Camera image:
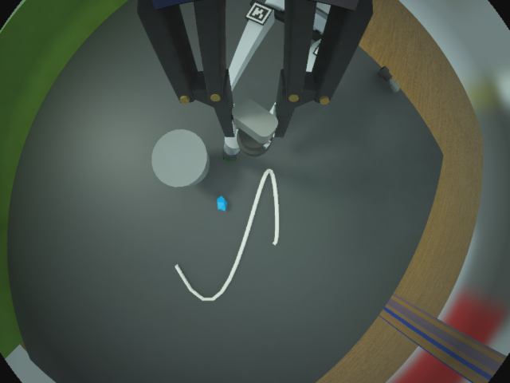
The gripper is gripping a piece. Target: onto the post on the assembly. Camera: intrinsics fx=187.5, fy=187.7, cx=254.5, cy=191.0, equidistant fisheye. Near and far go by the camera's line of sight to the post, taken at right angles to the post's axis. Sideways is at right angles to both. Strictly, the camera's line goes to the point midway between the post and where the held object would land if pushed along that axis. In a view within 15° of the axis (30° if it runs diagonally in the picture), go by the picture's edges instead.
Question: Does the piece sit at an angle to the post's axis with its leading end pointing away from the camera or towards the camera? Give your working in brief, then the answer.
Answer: Leading end at (254, 140)
50 mm back along its center line: (254, 120)
If it were straight, that would be at (269, 120)
The difference has a component of 6.5 px towards the camera
At about 1.59 px/mm, that's 6.5 / 1.59 = 4.1 mm
Its rear end leans asin(4.1 / 50) = 5° that way, so its leading end points away from the camera
=> away
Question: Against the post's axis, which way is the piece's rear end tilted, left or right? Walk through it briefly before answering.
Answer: Leading end at (254, 140)
50 mm back along its center line: (254, 120)
If it were straight, that would be at (269, 120)
The difference has a component of 13.2 px left
At about 1.75 px/mm, that's 13.2 / 1.75 = 7.5 mm
Its rear end leans asin(7.5 / 50) = 9° that way, so its leading end points right
=> left
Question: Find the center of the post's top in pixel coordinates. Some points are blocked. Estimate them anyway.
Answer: (234, 138)
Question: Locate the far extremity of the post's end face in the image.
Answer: (239, 130)
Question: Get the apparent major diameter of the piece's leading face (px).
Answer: 33 px
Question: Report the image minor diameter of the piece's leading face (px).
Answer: 32 px
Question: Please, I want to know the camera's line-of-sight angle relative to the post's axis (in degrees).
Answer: 14°
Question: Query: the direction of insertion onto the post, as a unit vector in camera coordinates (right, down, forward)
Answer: [-0.18, -0.04, 0.98]
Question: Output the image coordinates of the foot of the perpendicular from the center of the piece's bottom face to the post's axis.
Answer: (234, 137)
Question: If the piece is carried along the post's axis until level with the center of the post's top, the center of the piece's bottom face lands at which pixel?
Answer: (254, 140)
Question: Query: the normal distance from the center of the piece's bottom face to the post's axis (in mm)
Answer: 16.3 mm
